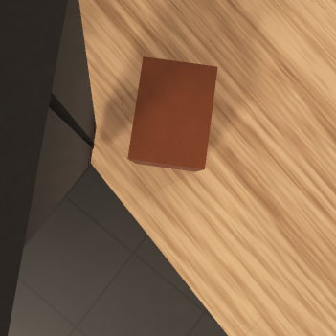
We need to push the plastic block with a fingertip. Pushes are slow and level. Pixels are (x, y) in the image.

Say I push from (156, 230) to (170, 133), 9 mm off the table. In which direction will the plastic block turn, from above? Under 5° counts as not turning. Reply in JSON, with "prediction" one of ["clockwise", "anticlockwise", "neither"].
{"prediction": "neither"}
